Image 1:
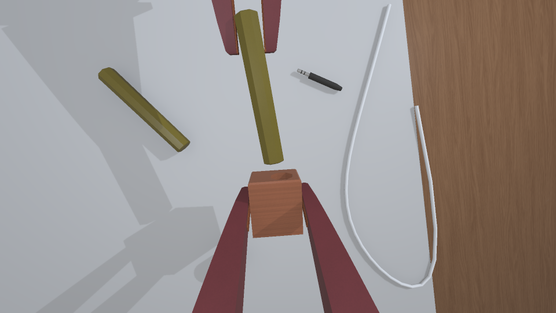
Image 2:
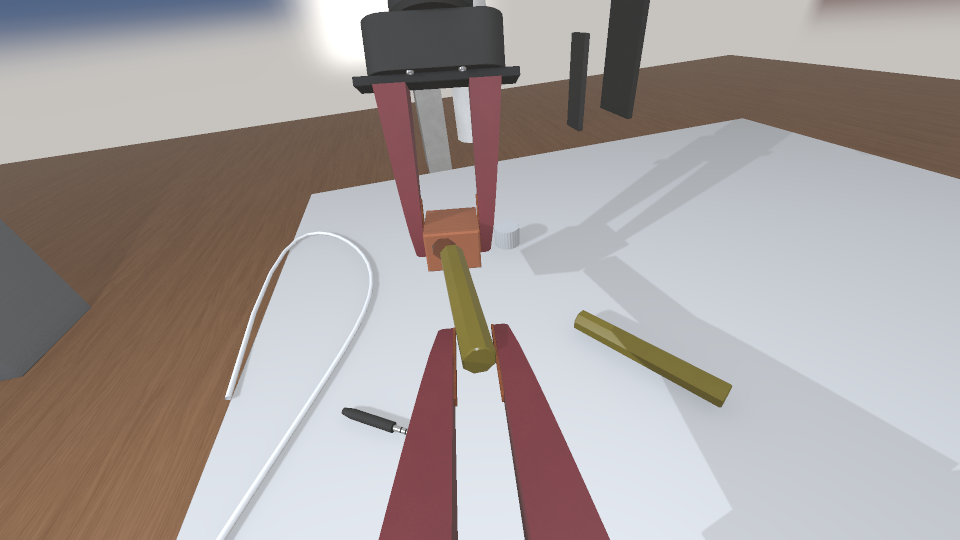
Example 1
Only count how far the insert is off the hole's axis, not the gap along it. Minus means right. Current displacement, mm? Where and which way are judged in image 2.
-5 mm

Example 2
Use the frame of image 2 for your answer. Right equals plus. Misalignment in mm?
5 mm

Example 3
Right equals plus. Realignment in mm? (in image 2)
-5 mm

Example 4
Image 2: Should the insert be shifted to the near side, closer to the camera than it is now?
No

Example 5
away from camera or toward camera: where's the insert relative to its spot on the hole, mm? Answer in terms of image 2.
toward camera, 3 mm

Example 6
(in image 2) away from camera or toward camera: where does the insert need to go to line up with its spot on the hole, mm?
away from camera, 3 mm

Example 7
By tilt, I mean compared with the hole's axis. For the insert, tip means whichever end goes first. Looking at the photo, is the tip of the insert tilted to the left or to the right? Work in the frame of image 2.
To the left.

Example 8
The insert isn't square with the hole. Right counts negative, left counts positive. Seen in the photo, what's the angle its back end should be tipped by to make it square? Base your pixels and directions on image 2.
7°
